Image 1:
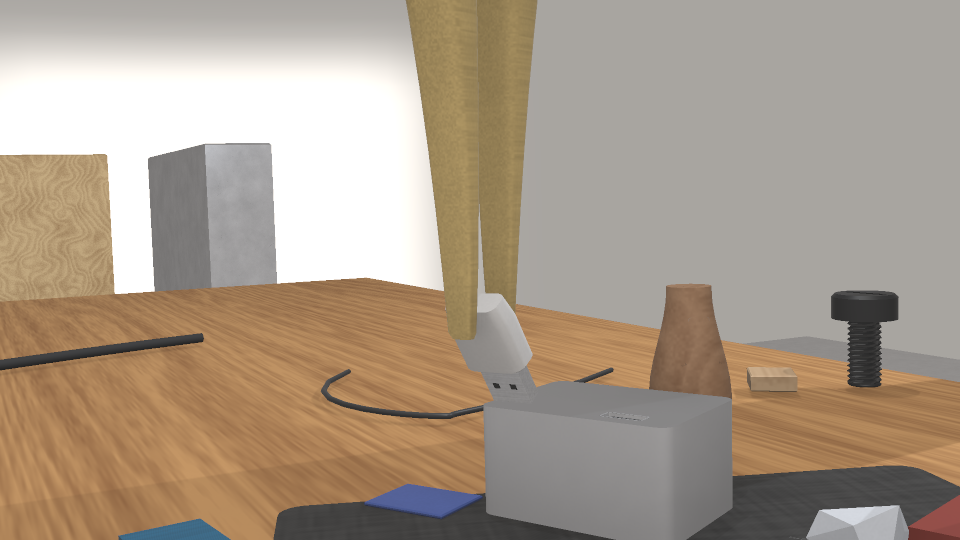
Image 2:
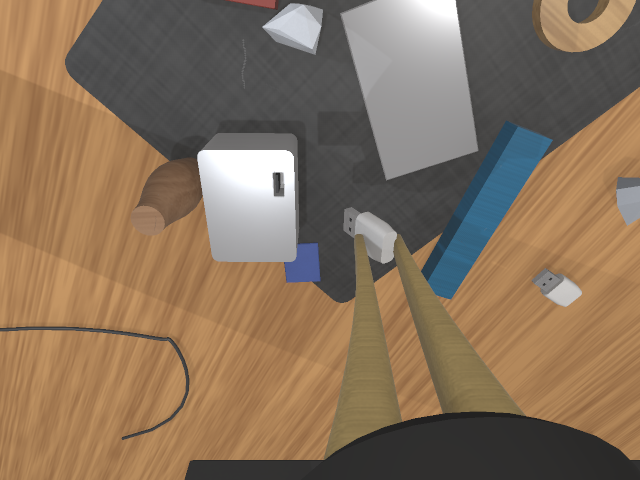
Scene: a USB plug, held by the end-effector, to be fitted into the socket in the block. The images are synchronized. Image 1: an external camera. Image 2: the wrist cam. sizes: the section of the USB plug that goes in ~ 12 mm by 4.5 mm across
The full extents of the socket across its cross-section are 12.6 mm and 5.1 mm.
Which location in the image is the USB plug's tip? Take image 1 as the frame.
(516, 397)
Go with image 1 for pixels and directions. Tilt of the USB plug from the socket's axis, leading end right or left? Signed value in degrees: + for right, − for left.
+17.2
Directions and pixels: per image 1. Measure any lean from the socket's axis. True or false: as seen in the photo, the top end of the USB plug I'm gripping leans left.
True
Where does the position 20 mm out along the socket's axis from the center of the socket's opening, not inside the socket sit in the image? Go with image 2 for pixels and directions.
(274, 200)
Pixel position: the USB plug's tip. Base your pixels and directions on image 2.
(347, 218)
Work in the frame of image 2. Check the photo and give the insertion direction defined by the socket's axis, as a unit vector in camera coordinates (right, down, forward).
[0.00, -0.49, 0.87]
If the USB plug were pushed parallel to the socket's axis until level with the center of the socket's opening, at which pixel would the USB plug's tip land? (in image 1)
(517, 436)
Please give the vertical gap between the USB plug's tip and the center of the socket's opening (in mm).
10 mm
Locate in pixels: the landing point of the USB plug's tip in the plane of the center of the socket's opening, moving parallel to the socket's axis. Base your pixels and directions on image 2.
(346, 209)
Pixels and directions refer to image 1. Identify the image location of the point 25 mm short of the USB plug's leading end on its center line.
(482, 322)
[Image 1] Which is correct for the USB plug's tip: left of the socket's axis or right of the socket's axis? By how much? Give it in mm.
left, 29 mm
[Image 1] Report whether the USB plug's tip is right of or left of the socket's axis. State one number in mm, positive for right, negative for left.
-29
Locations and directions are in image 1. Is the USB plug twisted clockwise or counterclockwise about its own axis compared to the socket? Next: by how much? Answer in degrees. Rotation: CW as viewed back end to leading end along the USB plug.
counterclockwise, 0.4 degrees
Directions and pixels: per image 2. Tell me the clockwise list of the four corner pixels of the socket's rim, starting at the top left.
(272, 172), (283, 172), (284, 196), (274, 196)
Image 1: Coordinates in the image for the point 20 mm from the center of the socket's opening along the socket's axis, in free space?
(623, 346)
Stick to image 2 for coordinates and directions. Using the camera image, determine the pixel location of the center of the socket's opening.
(278, 184)
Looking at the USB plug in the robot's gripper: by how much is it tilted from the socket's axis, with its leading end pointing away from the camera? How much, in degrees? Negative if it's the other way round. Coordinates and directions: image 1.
+27.1
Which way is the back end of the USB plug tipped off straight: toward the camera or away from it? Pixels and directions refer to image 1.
The back end is tipped toward the camera.
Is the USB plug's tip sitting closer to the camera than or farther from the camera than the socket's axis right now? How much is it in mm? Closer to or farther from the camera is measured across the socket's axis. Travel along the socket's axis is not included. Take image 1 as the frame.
closer, 22 mm
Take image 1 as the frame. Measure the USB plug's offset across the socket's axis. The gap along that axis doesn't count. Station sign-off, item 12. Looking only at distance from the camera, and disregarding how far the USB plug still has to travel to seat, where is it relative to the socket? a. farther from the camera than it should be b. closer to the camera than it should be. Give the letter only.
b
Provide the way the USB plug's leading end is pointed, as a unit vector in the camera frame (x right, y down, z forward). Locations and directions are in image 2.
[-0.53, -0.44, 0.73]
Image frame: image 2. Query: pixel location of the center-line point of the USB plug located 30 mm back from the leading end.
(386, 246)
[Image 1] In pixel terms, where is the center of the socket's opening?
(624, 416)
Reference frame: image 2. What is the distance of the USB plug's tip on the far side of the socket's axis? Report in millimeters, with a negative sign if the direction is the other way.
+12
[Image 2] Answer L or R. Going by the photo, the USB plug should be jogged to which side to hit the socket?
L
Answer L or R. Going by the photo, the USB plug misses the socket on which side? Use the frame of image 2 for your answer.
R
